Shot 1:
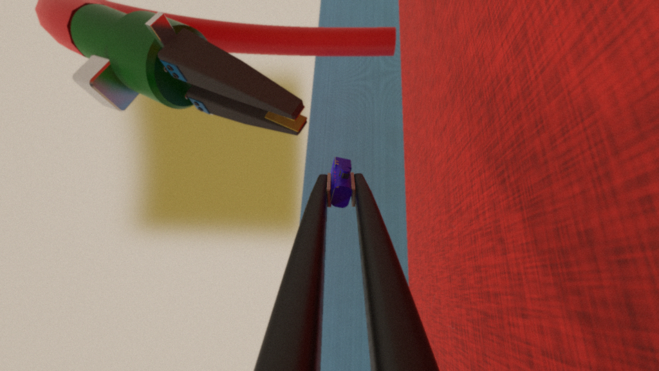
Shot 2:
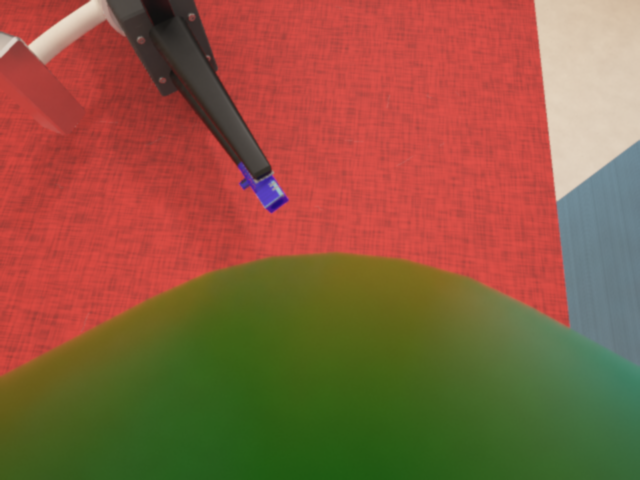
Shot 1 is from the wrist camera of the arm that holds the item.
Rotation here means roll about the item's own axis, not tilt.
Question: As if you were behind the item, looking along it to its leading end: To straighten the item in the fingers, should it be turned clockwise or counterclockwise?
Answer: Counterclockwise
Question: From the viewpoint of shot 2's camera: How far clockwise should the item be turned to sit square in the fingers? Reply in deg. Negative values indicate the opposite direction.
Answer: 15
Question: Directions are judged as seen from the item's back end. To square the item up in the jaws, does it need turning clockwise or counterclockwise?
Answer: Counterclockwise
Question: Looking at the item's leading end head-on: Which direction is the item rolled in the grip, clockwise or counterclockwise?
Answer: Counterclockwise
